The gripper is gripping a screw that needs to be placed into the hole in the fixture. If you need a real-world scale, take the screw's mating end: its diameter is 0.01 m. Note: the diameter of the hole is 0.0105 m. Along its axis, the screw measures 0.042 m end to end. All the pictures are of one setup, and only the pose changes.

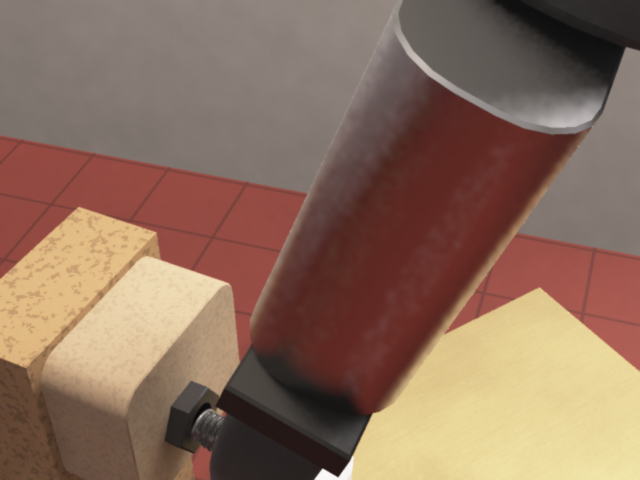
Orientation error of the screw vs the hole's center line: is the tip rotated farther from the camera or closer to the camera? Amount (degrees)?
Farther, 1 deg

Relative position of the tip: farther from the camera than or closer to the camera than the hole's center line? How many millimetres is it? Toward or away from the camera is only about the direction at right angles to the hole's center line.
Closer, 1.3 mm

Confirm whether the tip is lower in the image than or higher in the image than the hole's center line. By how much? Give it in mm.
Lower, 0.9 mm

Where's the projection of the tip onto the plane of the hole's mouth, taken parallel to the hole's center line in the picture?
x=198, y=423

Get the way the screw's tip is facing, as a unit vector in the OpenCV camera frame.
[-0.83, -0.39, 0.39]

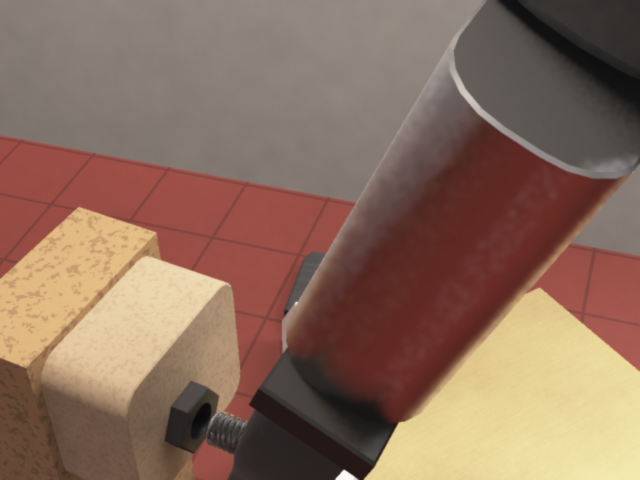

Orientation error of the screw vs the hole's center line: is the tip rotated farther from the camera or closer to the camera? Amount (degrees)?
0 deg

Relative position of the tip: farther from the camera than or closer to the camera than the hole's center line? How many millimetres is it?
Farther, 4.3 mm

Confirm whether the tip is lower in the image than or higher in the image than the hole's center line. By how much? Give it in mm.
Lower, 0.2 mm

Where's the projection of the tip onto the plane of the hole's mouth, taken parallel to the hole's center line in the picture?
x=206, y=424

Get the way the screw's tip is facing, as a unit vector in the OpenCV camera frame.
[-0.89, -0.28, 0.36]

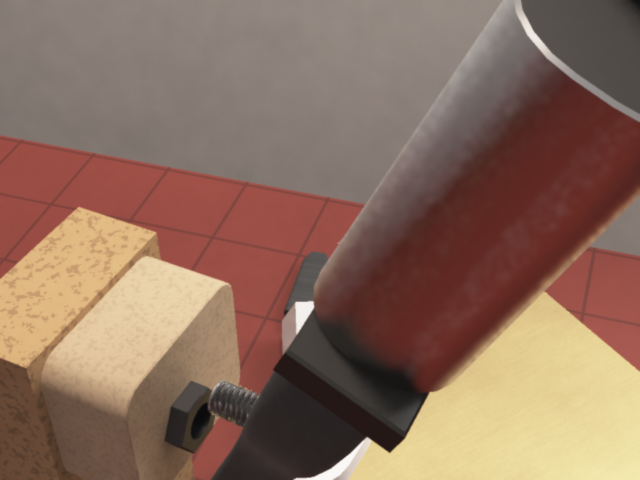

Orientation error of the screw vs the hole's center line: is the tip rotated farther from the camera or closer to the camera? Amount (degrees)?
Farther, 1 deg

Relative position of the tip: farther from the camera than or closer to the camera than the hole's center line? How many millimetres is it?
Closer, 4.1 mm

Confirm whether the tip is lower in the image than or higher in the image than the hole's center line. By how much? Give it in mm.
Higher, 7.6 mm

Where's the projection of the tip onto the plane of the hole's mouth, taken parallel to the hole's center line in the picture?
x=206, y=391

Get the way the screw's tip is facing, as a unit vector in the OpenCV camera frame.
[-0.88, -0.30, 0.37]

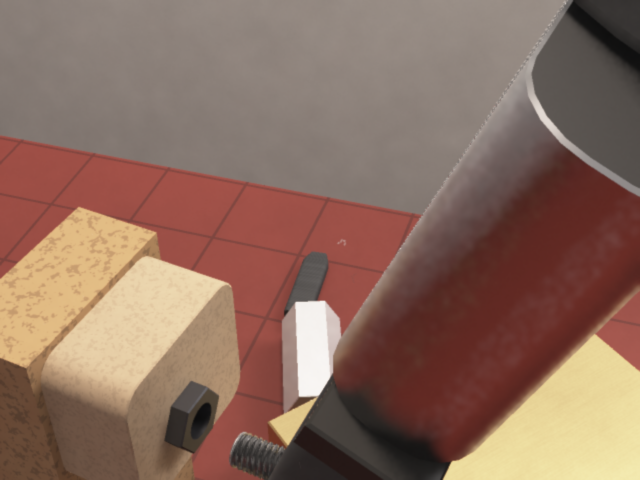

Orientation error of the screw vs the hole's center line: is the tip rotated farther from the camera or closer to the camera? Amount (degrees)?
0 deg

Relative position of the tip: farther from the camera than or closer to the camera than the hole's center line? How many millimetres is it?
Closer, 0.4 mm

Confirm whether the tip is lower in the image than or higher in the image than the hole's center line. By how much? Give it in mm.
Lower, 3.2 mm

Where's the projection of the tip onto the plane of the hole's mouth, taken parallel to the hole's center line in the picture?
x=196, y=432

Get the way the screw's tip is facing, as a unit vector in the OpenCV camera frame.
[-0.90, -0.28, 0.35]

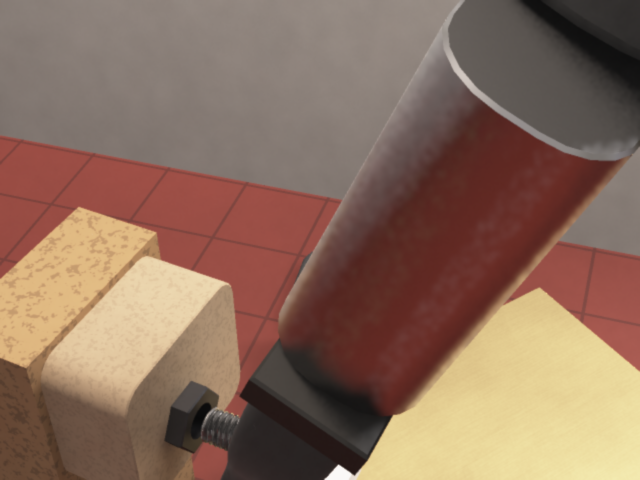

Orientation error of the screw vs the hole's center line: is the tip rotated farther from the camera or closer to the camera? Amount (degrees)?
0 deg

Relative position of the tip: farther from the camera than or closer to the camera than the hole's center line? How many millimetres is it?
0.0 mm

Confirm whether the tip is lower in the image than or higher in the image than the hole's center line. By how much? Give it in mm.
0.0 mm

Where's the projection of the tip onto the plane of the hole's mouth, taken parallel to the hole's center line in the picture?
x=201, y=421

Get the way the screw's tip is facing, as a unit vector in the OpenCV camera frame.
[-0.90, -0.28, 0.35]
